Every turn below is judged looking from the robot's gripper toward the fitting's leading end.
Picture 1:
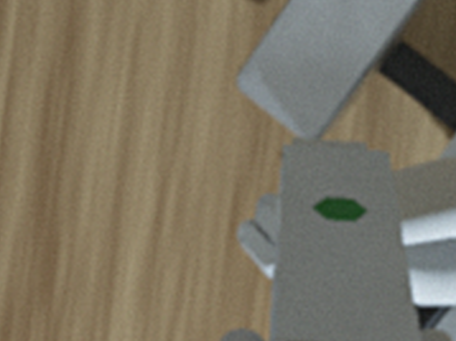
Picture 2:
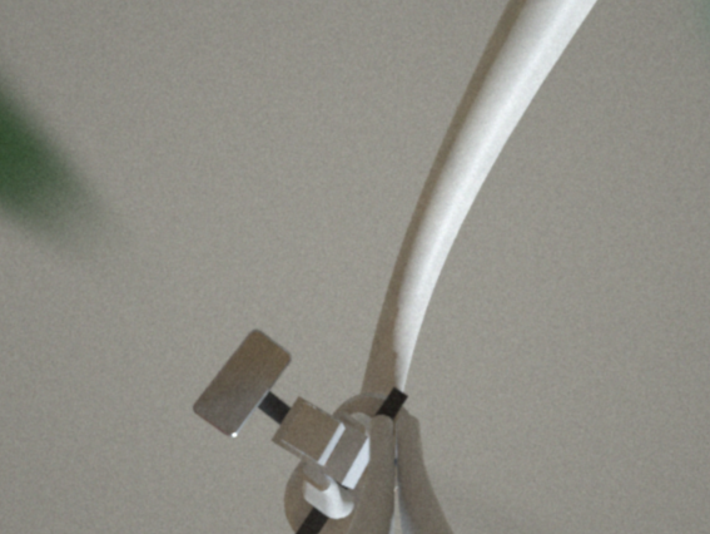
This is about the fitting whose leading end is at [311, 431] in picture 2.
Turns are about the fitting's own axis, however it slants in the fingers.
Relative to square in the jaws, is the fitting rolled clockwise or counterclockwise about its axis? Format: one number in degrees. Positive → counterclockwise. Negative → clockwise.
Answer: -4
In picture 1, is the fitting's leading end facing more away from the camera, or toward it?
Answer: away
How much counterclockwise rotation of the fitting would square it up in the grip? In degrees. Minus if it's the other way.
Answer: 4
